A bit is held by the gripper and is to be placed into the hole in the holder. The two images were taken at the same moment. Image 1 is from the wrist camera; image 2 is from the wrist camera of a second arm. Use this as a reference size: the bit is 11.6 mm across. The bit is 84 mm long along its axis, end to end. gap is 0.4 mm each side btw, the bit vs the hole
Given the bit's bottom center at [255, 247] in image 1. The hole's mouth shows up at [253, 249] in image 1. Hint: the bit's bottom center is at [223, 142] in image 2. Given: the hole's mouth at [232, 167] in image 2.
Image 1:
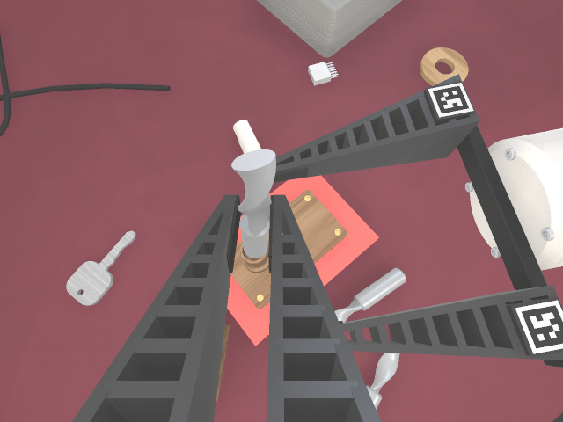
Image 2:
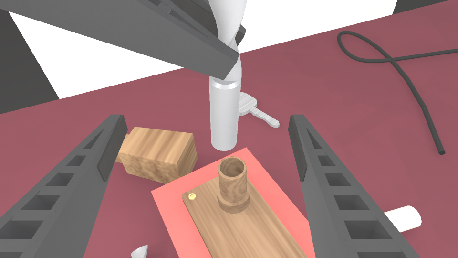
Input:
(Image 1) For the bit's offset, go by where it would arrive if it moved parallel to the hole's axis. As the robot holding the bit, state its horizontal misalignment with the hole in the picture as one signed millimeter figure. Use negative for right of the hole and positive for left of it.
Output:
-2.8 mm

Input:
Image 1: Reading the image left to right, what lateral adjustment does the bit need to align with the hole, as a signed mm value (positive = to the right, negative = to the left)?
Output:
-2.8 mm

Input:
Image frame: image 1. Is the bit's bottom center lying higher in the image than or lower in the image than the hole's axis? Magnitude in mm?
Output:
lower, 2.6 mm

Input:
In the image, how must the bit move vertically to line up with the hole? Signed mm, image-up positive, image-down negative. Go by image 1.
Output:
+2.6 mm

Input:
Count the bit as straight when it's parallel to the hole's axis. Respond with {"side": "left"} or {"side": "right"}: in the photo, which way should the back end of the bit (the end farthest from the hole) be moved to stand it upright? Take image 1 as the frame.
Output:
{"side": "left"}

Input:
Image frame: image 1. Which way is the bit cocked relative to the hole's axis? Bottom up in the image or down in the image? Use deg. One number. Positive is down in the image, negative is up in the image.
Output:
5

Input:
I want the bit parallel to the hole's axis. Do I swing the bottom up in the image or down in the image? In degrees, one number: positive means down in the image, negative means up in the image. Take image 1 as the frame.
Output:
-5
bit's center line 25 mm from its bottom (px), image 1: [255, 231]
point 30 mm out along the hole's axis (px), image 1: [248, 238]
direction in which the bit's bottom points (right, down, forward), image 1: [-0.07, 0.36, 0.93]
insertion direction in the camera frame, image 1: [0.00, 0.29, 0.96]
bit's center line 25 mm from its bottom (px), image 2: [224, 102]
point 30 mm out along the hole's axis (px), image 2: [229, 124]
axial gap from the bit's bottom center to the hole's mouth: 21.3 mm
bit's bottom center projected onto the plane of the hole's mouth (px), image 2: [226, 170]
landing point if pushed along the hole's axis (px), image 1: [258, 254]

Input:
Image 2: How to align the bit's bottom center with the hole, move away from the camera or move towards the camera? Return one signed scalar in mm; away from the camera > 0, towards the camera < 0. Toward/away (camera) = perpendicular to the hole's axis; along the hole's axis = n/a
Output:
2.1

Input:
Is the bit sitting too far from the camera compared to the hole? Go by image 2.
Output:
No
